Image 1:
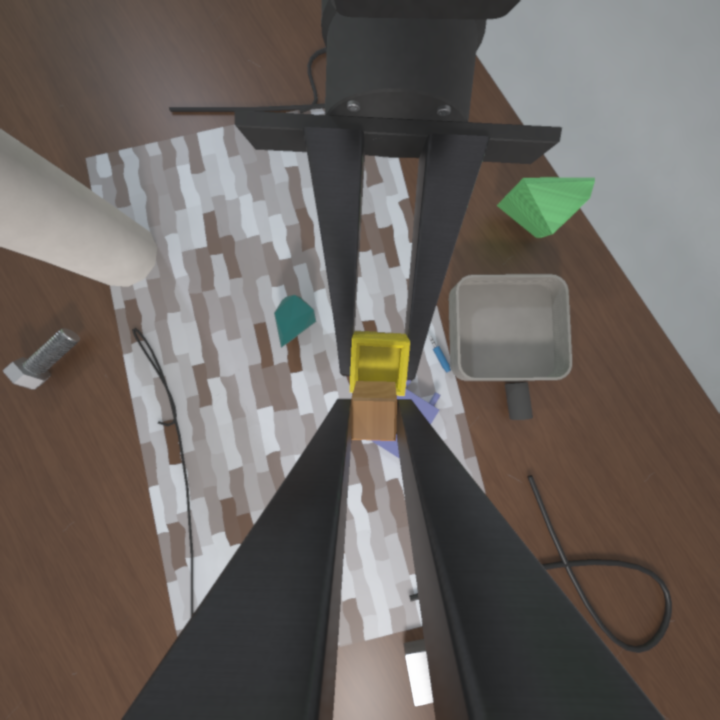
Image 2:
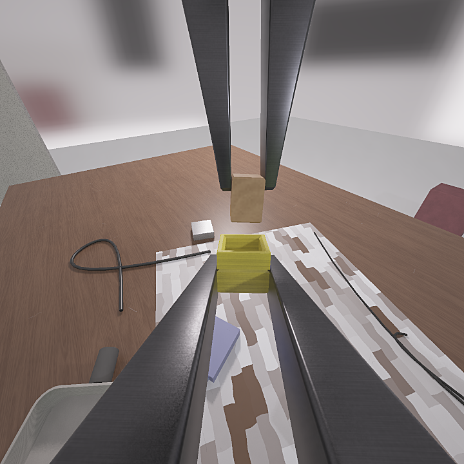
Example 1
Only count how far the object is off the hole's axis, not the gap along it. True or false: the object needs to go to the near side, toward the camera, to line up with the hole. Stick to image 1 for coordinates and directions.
True
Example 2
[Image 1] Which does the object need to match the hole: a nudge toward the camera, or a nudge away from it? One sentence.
It needs a nudge toward the camera.
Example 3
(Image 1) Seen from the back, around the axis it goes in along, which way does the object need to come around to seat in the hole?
Clockwise
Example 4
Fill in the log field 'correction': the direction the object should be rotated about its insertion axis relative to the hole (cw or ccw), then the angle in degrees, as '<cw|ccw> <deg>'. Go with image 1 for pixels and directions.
cw 3
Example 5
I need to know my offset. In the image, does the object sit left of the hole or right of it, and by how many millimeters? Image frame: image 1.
Left of it, 2 mm
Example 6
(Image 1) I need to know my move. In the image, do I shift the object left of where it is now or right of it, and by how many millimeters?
Right of it, 2 mm
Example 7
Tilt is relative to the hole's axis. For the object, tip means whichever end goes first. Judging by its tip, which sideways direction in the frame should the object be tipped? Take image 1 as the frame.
Left
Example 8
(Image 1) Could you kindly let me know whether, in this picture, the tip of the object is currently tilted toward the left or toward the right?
The tip is tilted toward the right.
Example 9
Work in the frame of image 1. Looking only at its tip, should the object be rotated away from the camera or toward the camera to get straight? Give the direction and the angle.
Toward the camera, 2°
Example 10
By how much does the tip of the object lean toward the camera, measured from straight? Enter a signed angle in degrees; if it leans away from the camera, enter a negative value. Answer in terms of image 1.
-2°
